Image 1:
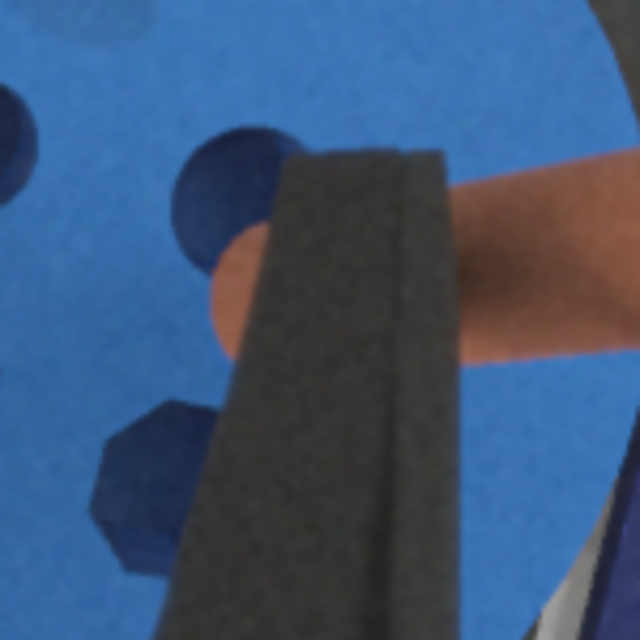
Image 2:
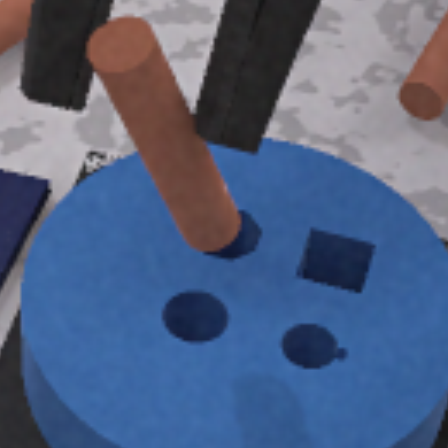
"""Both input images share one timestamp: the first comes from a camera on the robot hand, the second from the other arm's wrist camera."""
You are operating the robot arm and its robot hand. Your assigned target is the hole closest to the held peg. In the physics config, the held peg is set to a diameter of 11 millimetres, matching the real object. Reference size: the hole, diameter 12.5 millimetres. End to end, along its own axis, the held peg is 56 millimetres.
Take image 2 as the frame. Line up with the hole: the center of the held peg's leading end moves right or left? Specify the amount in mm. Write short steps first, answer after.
Tip at x=211, y=225, hole at x=195, y=316
Gap along the axis ≈ 20.8 mm
Pushed straight in, it lands at x=203, y=298
Its miss has a component of 6.1 px right
Scale that way ≈ 5.32 px/mm
Offset = 6.1 / 5.32 = 1.1 mm
Answer: left, 1.1 mm
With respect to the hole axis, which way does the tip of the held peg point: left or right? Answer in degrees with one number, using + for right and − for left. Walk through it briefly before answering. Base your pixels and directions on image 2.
Tip at x=211, y=225
50 mm back along its center line: x=131, y=65
If it were straight, that would be at x=232, y=19
The difference has a component of 94.9 px left
At about 6.29 px/mm, that's 94.9 / 6.29 = 15.1 mm
Its tail end leans asin(15.1 / 50) = 18° that way, so its tip points right
Answer: 18
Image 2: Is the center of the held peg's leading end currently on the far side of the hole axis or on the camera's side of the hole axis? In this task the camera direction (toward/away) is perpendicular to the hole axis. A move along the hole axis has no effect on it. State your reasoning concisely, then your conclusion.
Tip at x=211, y=225, hole at x=195, y=316
Gap along the axis ≈ 20.8 mm
Pushed straight in, it lands at x=203, y=298
Its miss has a component of 18.7 px away from the camera
Scale that way ≈ 4.12 px/mm
Offset = 18.7 / 4.12 = 4.5 mm
Answer: far side
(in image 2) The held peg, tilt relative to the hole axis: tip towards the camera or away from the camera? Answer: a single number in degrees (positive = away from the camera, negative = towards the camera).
12
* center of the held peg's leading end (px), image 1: x=281, y=301
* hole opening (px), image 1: x=251, y=206
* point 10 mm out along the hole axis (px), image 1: x=273, y=219
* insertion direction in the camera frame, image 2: [-0.07, 0.61, 0.79]
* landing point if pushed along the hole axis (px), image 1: x=233, y=265
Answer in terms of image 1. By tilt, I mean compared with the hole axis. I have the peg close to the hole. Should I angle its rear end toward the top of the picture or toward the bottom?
Bottom
